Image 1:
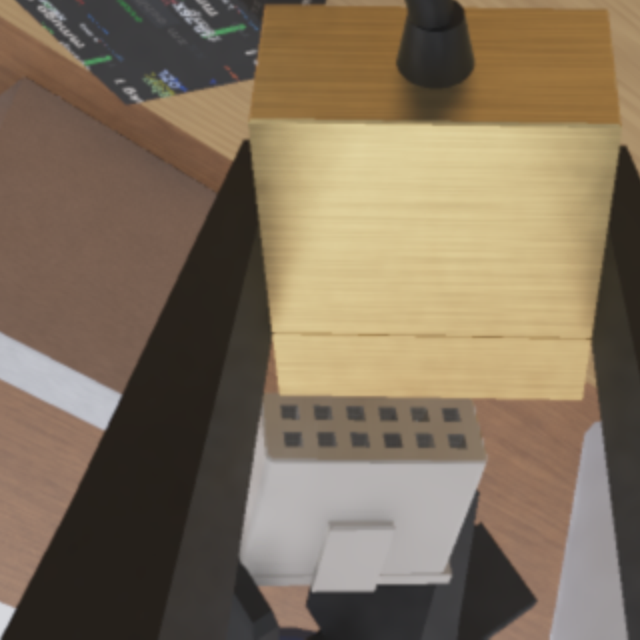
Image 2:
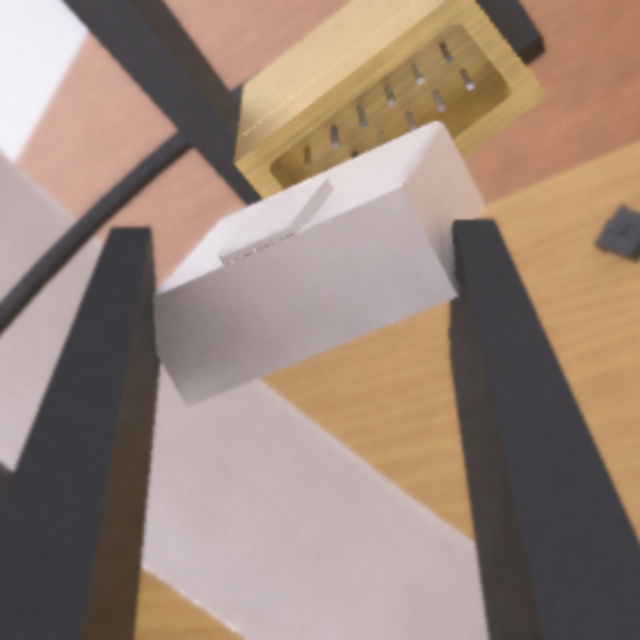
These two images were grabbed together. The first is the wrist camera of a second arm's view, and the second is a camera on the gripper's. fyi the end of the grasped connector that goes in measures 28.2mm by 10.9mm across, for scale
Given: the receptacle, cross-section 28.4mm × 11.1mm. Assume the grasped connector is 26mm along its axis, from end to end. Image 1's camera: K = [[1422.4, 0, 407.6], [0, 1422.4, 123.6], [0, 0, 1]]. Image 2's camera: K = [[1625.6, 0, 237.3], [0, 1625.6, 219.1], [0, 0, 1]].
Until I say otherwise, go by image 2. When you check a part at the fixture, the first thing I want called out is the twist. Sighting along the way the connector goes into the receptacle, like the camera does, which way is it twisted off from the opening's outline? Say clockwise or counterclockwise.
clockwise
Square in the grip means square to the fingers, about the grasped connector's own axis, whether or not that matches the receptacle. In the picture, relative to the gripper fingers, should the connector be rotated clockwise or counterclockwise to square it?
It should be rotated clockwise.
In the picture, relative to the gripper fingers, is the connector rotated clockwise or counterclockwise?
It's rotated counterclockwise.
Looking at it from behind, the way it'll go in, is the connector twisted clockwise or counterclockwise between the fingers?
counterclockwise
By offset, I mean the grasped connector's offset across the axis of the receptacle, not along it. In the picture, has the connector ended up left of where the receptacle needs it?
Yes
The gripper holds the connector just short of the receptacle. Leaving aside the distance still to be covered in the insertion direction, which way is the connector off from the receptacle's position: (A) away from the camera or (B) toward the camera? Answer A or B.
A
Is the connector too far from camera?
Yes
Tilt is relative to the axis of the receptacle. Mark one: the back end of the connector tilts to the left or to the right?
left
